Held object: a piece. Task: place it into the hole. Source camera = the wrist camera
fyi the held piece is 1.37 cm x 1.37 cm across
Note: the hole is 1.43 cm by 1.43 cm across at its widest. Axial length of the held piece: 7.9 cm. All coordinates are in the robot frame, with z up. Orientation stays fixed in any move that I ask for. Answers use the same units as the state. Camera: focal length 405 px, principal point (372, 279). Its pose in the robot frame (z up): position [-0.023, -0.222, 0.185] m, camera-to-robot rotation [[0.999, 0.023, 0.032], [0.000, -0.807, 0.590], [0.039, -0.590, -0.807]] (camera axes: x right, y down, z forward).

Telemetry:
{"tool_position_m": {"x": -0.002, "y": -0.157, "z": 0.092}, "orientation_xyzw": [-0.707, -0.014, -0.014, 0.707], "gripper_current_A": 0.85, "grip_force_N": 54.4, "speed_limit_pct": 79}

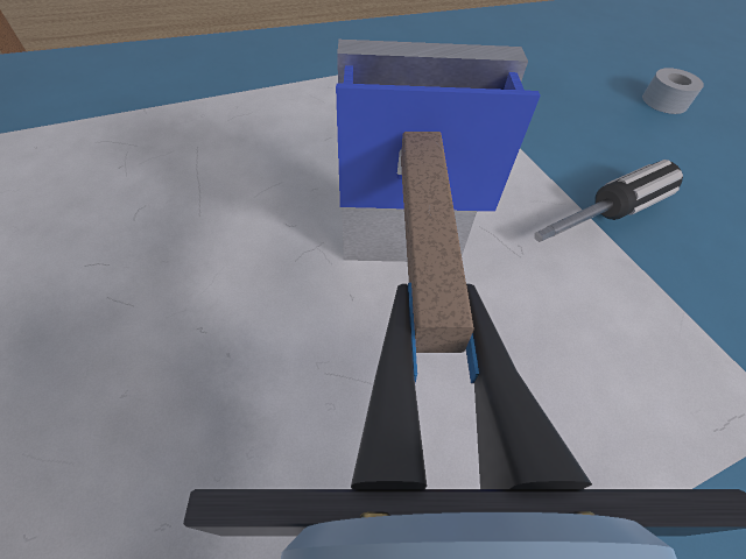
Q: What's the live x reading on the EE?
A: -0.002

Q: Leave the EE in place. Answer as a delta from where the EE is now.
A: {"x": 0.000, "y": 0.000, "z": 0.000}
